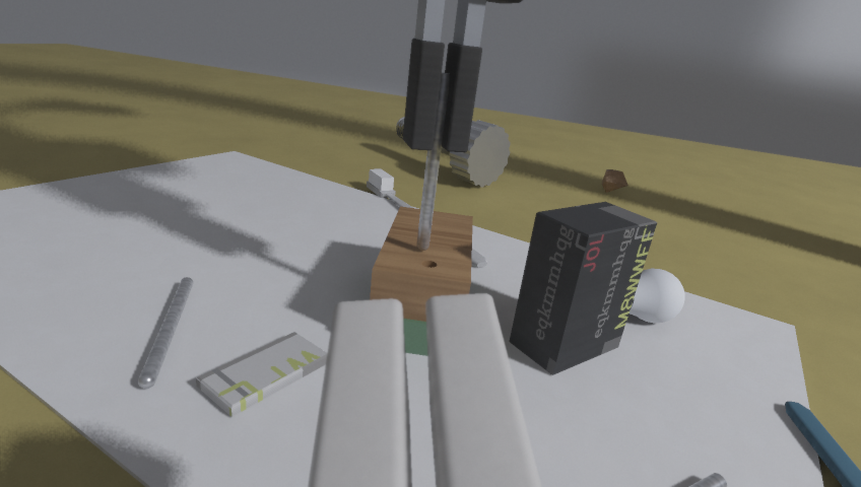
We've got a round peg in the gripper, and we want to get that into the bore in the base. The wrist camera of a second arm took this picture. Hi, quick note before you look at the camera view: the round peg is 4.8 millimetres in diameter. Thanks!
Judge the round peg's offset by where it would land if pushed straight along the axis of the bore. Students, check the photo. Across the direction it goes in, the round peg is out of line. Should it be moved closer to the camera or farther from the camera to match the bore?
Closer
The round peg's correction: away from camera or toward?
Toward the camera.
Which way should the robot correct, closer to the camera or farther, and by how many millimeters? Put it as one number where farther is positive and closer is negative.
-10 mm
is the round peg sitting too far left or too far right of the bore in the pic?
too far left
